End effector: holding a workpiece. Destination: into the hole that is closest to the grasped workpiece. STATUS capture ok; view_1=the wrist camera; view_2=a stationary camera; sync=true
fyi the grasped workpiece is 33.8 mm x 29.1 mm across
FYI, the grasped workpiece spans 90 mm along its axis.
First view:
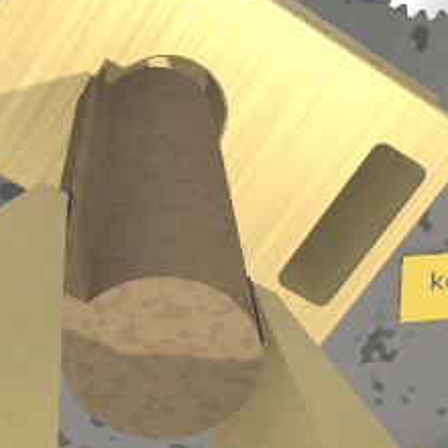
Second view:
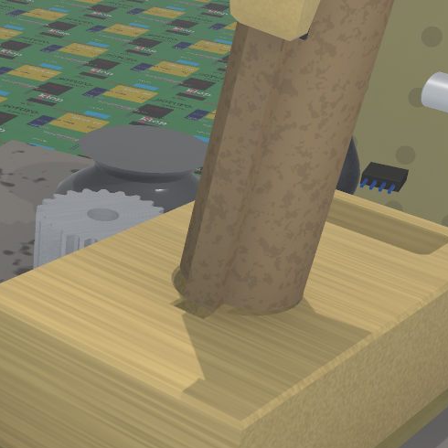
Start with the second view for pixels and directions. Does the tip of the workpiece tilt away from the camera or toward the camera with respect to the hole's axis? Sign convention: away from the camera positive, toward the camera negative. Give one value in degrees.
3.3
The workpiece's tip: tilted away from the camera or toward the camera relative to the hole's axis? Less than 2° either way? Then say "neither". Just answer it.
away
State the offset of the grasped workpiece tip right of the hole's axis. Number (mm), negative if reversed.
0.8
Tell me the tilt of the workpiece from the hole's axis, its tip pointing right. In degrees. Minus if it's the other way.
-5.6
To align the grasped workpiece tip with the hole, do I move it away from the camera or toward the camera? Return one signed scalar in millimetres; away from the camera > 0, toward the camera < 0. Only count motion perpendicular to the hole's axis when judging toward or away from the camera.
3.0
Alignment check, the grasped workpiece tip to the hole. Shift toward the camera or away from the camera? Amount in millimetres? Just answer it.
away, 3.0 mm
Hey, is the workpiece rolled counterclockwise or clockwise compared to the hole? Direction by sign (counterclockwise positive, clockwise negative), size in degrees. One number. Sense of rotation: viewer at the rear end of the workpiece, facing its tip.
4.1
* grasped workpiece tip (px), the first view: [154, 123]
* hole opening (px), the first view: [165, 116]
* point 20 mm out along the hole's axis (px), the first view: [173, 141]
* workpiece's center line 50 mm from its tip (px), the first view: [157, 225]
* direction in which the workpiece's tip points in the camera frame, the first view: [0.00, -0.41, 0.91]
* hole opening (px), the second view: [237, 284]
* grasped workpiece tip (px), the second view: [241, 276]
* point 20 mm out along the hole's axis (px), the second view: [249, 205]
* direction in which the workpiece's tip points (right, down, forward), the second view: [-0.14, 0.81, 0.56]
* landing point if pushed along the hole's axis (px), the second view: [239, 290]
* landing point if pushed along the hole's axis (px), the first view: [153, 118]
